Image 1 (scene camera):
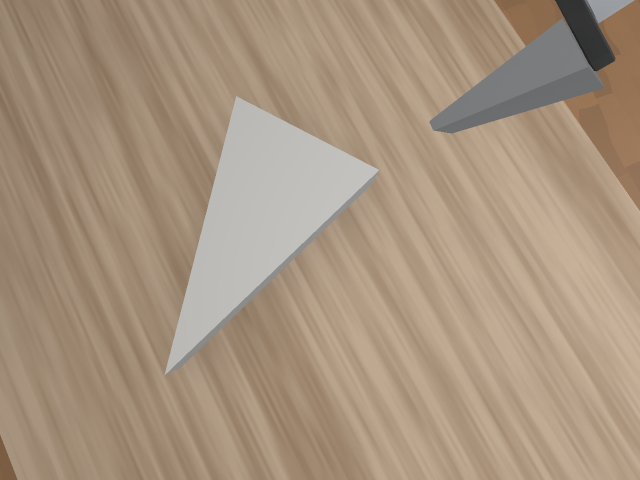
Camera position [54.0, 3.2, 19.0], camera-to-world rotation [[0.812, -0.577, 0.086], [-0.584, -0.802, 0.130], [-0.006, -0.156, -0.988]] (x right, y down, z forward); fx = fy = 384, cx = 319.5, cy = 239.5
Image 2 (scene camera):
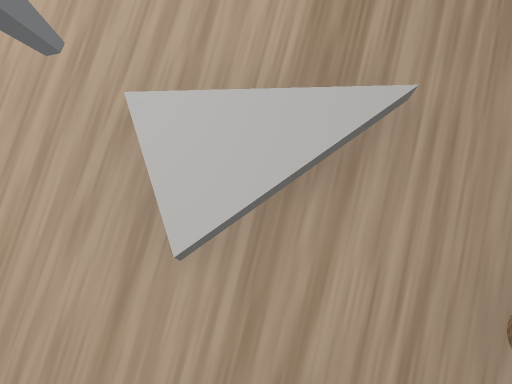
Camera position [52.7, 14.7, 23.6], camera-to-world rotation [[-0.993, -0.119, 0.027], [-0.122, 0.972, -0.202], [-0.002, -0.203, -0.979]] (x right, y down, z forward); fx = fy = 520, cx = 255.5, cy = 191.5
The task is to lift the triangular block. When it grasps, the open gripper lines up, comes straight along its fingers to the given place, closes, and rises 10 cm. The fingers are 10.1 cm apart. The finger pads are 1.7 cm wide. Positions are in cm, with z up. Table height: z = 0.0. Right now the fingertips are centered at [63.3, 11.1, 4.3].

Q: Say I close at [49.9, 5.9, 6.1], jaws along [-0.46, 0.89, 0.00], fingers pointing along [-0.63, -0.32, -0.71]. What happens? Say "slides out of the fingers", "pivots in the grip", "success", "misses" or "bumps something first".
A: misses
